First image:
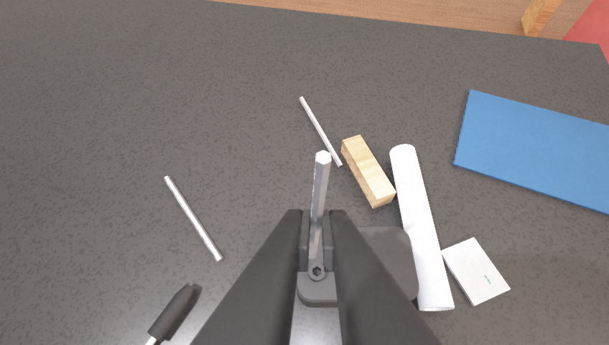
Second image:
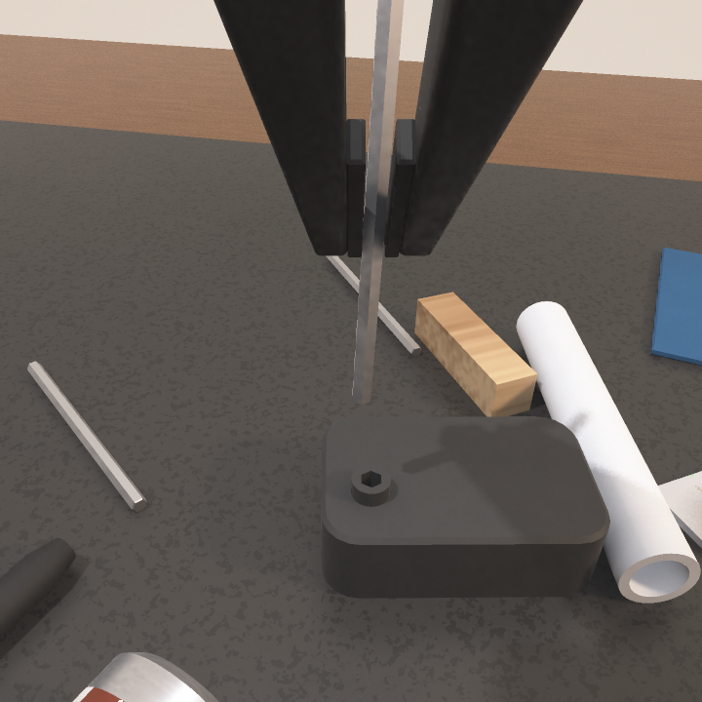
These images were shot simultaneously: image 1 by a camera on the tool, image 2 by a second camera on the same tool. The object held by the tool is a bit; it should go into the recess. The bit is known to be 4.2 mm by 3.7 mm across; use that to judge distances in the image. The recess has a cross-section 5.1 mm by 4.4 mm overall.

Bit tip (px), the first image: (311, 255)
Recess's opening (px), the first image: (316, 271)
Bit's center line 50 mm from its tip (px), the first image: (318, 203)
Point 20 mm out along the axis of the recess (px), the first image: (317, 260)
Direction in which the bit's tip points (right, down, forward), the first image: [-0.02, 0.55, 0.83]
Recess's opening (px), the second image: (371, 479)
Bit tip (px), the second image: (361, 398)
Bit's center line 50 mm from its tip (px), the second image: (379, 154)
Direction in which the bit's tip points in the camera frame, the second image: [-0.05, 0.83, 0.56]
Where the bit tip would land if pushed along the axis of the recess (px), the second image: (358, 472)
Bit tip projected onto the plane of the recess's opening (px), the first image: (311, 267)
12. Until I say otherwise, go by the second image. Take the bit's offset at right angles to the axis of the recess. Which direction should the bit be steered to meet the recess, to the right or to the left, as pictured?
It should be steered to the right.
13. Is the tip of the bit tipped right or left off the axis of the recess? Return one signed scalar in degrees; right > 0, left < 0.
-2
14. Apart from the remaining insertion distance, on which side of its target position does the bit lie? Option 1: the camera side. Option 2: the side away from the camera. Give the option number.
2
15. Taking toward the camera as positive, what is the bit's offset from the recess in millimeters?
-1.9 mm
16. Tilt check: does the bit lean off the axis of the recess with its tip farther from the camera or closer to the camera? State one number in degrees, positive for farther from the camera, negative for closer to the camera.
-1
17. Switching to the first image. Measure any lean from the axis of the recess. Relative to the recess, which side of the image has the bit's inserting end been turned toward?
Left
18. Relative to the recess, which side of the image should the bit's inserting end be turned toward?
Right
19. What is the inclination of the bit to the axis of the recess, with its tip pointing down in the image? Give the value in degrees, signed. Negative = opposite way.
1
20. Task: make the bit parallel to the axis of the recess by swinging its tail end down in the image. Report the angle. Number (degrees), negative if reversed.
1
